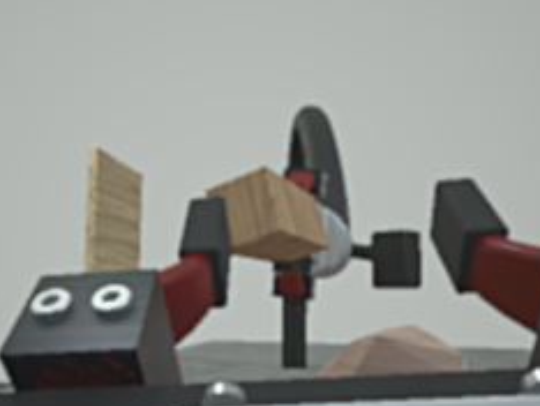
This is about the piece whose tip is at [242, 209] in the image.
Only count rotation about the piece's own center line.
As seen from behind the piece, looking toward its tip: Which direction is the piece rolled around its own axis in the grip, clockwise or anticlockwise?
Clockwise
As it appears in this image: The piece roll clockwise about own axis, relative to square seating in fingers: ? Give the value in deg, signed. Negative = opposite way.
-22.5
